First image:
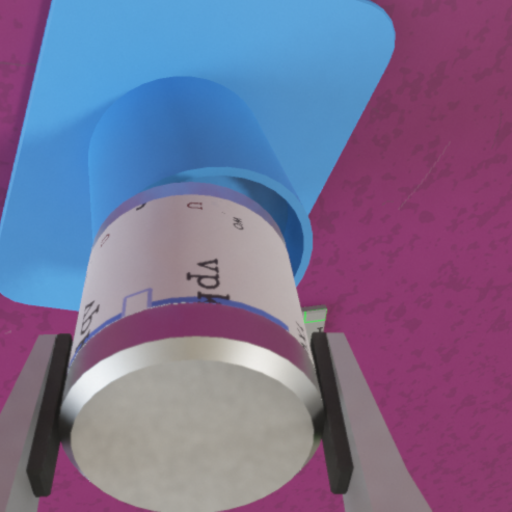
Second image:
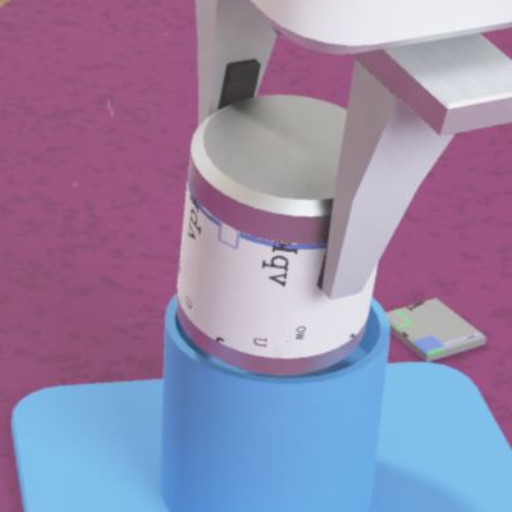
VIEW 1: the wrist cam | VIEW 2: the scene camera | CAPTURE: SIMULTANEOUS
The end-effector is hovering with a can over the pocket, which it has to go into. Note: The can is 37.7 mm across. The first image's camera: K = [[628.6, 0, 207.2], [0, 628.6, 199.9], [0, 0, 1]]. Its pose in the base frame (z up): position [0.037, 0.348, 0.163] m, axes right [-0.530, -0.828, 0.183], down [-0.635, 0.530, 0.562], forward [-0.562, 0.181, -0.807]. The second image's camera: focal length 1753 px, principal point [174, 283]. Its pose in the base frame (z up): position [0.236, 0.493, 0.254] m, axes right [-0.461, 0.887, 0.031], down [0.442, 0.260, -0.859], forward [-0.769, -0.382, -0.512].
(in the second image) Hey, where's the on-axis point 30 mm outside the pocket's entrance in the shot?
[287, 189]
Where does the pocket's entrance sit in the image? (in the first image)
[206, 261]
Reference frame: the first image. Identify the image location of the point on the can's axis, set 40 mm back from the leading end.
[192, 434]
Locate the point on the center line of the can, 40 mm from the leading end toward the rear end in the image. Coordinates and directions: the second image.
[293, 152]
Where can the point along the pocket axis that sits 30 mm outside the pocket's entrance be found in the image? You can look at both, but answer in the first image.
[238, 376]
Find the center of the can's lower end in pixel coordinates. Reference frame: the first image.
[189, 259]
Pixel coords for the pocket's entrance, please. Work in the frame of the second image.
[277, 320]
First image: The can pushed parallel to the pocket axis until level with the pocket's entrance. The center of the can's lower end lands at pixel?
[185, 245]
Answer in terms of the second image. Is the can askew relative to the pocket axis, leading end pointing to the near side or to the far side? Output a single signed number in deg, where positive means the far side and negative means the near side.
8
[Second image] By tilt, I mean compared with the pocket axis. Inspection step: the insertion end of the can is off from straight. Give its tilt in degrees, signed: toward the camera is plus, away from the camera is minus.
-8°
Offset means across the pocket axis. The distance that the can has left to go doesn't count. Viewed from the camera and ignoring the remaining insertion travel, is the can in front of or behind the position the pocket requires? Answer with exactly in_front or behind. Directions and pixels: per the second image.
in_front
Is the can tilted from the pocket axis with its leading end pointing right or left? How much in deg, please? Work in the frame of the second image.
left, 3 degrees
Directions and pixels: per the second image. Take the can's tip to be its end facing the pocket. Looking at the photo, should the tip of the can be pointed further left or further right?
It should be pointed further right.
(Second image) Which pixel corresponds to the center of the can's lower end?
[270, 318]
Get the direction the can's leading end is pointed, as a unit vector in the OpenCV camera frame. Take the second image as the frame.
[-0.07, 0.77, 0.63]
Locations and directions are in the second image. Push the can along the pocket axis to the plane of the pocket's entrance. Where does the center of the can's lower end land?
[268, 336]
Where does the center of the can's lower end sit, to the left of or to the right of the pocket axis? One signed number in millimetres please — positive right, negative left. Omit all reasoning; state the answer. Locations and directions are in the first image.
-3
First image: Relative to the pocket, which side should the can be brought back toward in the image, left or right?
Right
